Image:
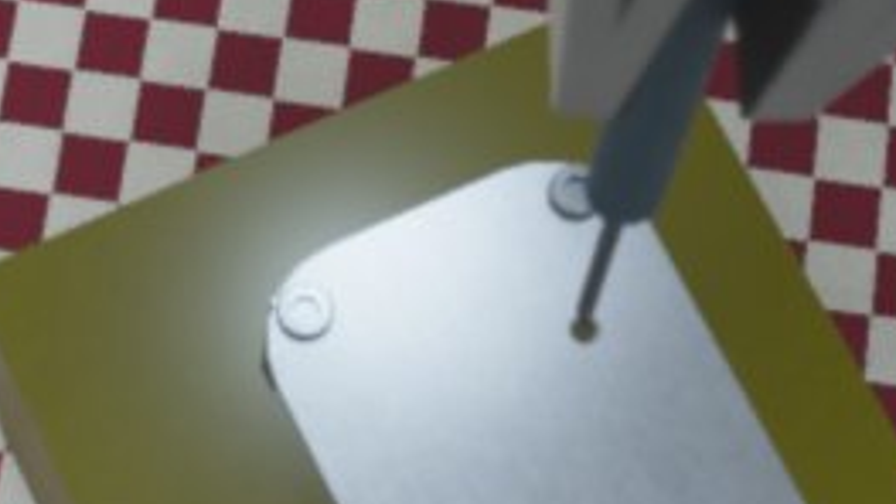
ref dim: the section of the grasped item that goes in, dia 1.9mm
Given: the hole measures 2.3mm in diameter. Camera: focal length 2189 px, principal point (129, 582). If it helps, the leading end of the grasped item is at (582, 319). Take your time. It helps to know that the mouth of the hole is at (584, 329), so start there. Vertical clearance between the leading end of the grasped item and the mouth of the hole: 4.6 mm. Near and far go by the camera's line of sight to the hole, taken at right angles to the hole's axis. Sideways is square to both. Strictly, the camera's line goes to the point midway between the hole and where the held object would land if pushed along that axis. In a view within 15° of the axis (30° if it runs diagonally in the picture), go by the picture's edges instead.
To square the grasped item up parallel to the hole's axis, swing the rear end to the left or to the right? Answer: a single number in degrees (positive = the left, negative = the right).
-4

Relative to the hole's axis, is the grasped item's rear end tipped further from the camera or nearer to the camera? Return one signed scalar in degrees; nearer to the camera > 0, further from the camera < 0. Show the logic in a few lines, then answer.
Tip at (582, 319)
50 mm back along its center line: (649, 112)
If it were straight, that would be at (706, 93)
The difference has a component of 41.8 px nearer to the camera
At about 12.04 px/mm, that's 41.8 / 12.04 = 3.5 mm
Its rear end leans asin(3.5 / 50) = 4° that way, so its tip points further from the camera
Final answer: 4

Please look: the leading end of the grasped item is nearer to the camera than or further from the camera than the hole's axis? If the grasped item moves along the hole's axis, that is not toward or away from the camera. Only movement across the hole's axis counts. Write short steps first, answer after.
Tip at (582, 319), hole at (584, 329)
Gap along the axis ≈ 4.6 mm
Pushed straight in, it lands at (573, 335)
Its miss has a component of 10.7 px nearer to the camera
Scale that way ≈ 9.35 px/mm
Offset = 10.7 / 9.35 = 1.1 mm
Final answer: nearer

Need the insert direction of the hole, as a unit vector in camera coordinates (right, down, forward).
[0.01, 0.23, 0.97]

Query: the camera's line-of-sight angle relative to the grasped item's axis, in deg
19°

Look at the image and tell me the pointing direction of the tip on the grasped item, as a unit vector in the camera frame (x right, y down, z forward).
[0.10, 0.20, 0.97]

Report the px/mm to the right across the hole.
10.0
